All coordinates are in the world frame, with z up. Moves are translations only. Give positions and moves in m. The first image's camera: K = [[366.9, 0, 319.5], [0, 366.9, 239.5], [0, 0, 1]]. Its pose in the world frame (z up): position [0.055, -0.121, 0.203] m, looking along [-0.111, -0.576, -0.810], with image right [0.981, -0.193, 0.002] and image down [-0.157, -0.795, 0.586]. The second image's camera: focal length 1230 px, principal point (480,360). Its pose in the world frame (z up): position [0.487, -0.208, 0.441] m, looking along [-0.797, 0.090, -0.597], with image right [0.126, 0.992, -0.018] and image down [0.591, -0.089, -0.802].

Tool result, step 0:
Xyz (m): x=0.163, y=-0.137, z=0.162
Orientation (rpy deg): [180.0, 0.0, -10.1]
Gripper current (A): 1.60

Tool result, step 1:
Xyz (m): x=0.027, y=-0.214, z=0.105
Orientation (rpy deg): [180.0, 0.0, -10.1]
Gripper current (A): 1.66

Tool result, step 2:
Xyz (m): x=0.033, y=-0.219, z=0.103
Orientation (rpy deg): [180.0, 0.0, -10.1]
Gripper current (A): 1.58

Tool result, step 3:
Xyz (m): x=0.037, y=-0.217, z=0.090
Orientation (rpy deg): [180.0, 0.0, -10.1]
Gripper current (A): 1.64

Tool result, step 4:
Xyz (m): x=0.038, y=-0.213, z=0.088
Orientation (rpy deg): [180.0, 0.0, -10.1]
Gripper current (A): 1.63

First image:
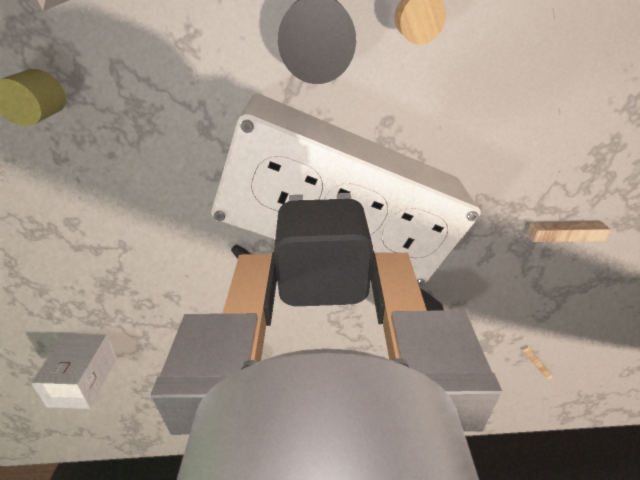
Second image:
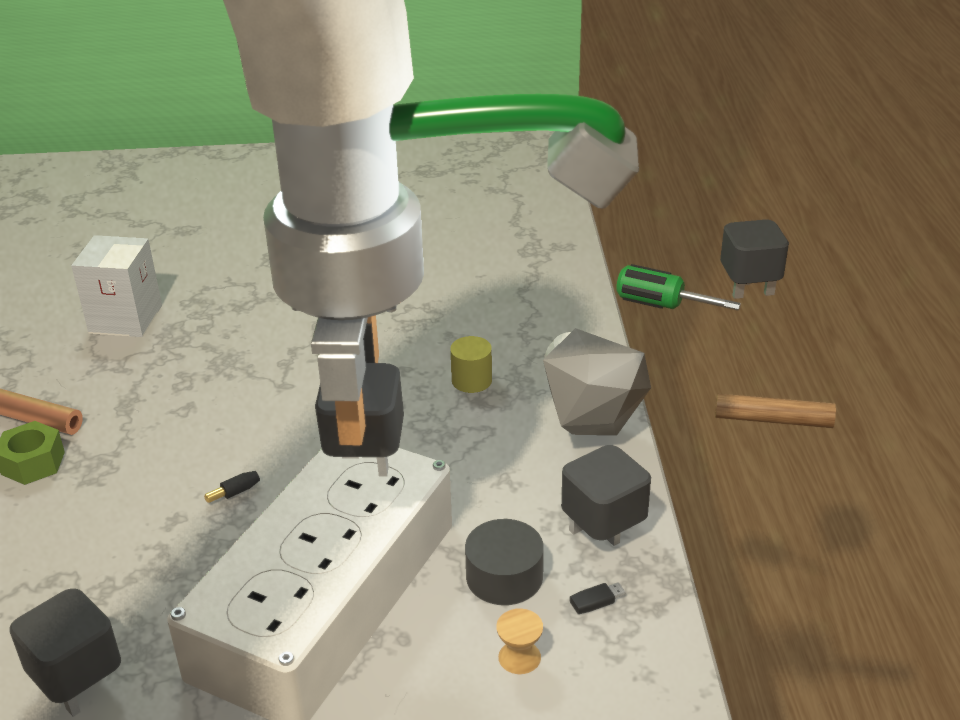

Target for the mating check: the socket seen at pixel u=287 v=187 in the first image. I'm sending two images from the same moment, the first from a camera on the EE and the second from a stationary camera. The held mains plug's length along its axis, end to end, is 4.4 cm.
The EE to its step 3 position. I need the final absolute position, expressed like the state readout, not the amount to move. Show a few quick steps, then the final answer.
Now at x=0.038, y=-0.213, z=0.088
Move by x=-0.001, y=-0.004, z=0.002
x: 0.038 - 0.001 = 0.037
y: -0.213 - 0.004 = -0.217
z: 0.088 + 0.002 = 0.090
Final answer: x=0.037, y=-0.217, z=0.090
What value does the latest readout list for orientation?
[180.0, 0.0, -10.1]
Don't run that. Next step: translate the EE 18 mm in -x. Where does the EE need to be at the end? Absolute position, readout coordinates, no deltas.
x=0.020, y=-0.213, z=0.088
